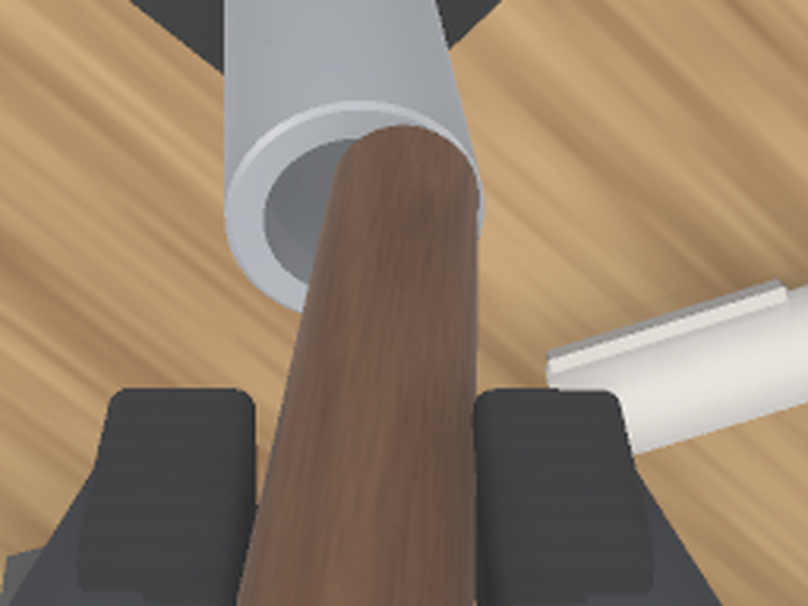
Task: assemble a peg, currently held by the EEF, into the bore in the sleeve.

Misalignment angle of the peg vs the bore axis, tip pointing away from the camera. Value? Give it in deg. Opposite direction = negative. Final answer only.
11

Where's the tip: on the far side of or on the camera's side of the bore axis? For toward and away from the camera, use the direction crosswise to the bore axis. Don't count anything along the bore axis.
Camera's side

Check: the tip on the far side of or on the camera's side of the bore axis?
Camera's side

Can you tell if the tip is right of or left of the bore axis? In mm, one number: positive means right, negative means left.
3.4

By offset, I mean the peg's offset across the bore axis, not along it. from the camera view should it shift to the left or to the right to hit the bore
to the left

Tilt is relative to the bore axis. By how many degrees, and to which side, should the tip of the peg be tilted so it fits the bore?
7° to the left

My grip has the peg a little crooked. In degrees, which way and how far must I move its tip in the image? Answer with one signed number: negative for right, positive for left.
7°
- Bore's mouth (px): (355, 218)
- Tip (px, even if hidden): (405, 189)
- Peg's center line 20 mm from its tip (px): (387, 345)
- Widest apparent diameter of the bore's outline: 185 px
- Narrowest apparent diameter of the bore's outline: 155 px
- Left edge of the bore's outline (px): (264, 231)
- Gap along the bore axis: 1.2 mm
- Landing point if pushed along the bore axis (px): (403, 179)
